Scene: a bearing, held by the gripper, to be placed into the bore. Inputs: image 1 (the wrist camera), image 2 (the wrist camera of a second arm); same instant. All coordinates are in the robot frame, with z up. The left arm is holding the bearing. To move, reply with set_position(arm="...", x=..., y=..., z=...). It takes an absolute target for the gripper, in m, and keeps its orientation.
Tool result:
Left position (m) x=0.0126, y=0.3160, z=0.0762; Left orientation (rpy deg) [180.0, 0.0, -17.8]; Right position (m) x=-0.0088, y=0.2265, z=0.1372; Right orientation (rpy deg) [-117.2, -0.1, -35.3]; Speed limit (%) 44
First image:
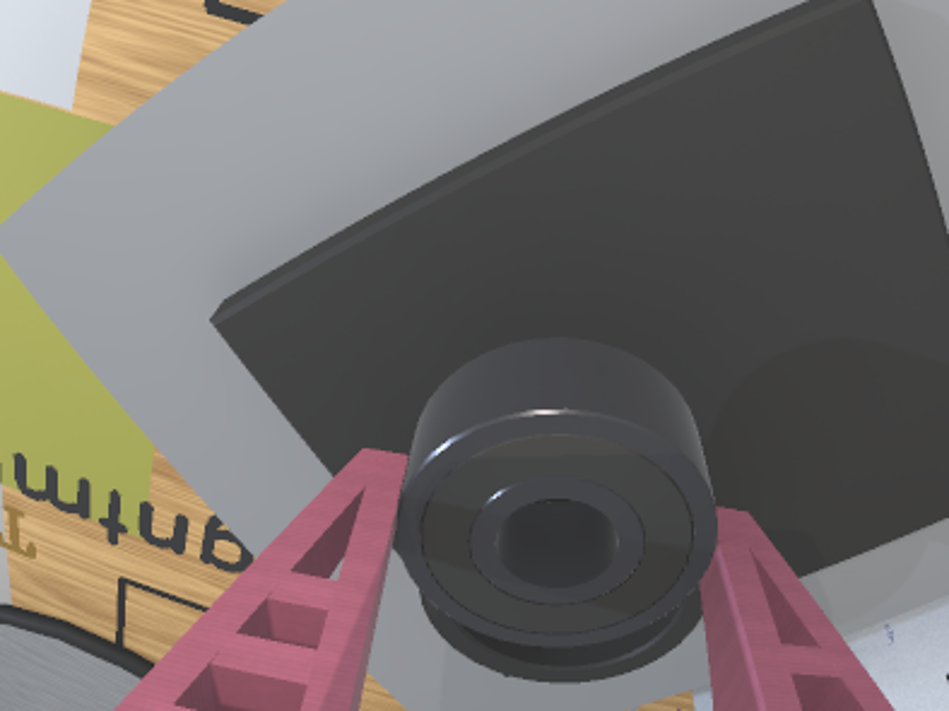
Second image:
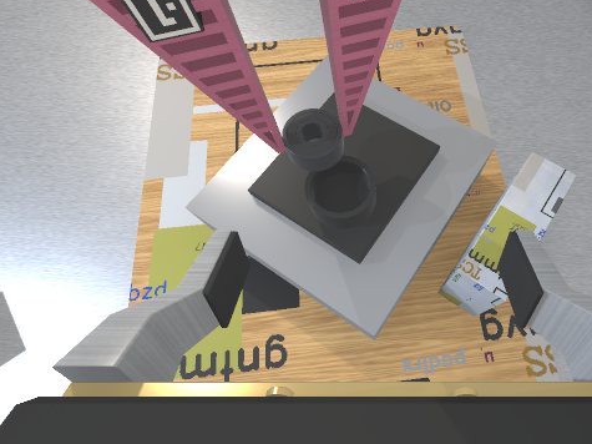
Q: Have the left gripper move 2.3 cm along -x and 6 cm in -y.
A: set_position(arm="left", x=-0.0104, y=0.2560, z=0.0762)
